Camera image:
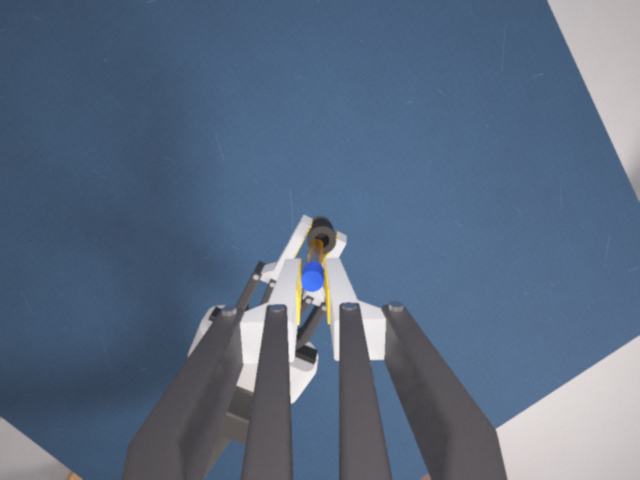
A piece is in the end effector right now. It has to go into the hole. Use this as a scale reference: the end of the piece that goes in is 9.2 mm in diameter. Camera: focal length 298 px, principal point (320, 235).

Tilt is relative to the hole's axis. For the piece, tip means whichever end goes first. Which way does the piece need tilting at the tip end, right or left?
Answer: Left
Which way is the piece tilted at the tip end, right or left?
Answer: Right
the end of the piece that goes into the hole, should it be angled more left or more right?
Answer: left
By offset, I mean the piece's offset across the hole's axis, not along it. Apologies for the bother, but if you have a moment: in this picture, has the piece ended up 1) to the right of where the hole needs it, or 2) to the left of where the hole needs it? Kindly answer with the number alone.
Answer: 2
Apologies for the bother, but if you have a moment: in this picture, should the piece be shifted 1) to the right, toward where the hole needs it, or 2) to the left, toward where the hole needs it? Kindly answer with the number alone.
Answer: 1
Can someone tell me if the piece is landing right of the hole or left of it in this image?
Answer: It's landing left of it.
